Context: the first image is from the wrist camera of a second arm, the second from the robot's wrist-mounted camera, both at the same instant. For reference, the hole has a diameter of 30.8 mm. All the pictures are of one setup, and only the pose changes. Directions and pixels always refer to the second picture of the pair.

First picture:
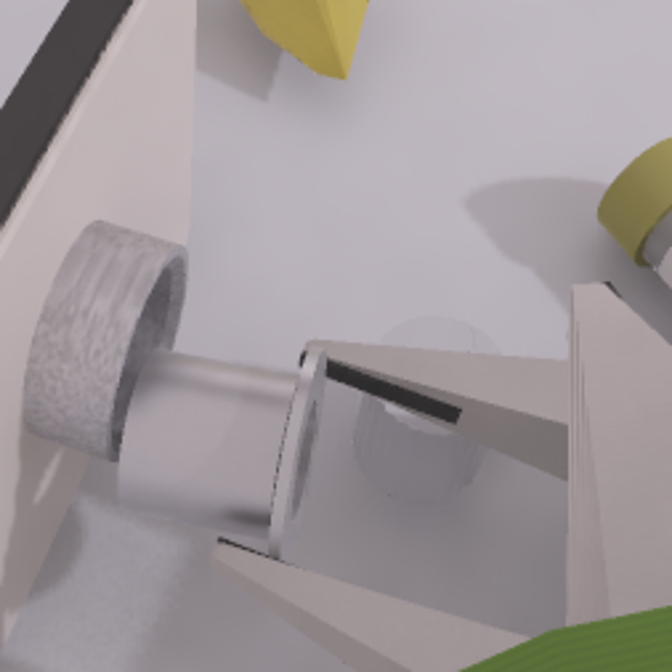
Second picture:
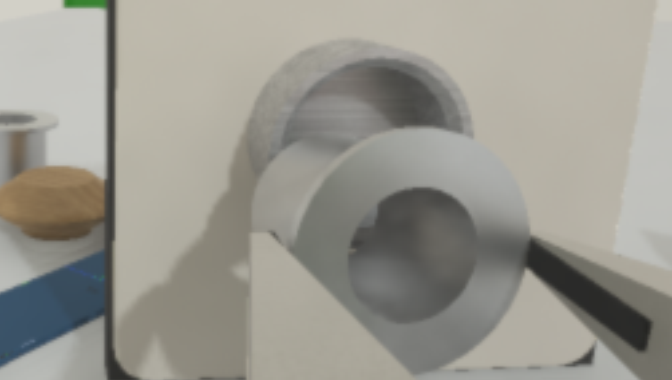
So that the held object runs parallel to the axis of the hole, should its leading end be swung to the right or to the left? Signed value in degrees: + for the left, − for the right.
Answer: -6
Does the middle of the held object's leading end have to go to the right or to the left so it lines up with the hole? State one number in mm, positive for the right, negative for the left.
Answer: +8.7
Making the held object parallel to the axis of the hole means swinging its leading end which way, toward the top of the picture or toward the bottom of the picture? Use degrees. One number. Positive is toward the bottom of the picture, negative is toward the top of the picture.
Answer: -4
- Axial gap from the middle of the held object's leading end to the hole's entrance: 1.9 mm

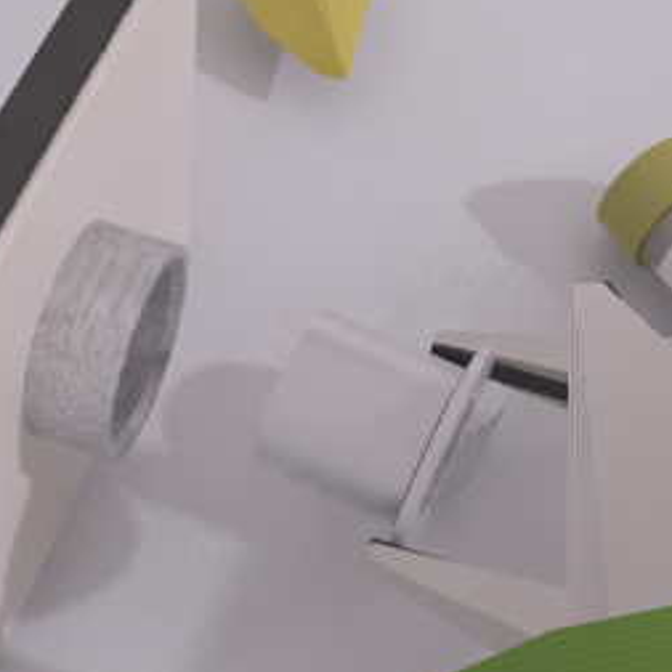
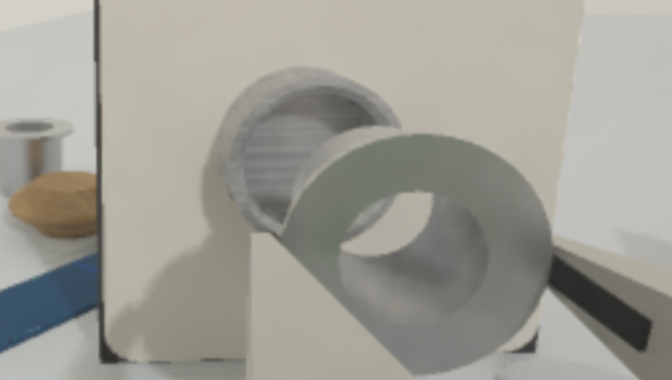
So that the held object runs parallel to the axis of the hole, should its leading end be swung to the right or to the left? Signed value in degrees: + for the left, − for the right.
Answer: +9
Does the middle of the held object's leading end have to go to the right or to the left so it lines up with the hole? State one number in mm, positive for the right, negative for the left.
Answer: -2.3
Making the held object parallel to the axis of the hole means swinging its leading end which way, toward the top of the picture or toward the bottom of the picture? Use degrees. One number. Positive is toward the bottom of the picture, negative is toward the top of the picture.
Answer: -1
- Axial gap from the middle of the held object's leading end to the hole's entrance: 24.4 mm
